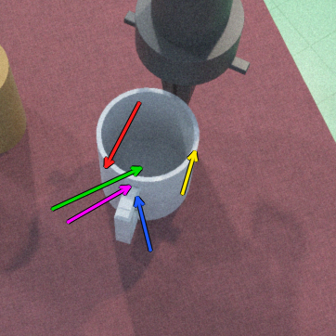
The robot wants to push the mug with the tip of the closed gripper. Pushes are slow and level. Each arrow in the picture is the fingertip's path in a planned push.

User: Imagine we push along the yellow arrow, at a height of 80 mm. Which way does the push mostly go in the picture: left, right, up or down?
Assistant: up

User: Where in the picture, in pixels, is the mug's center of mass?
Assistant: (144, 167)

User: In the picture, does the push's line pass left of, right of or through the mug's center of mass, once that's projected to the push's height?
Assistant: Right of it

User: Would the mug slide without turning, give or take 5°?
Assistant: No.
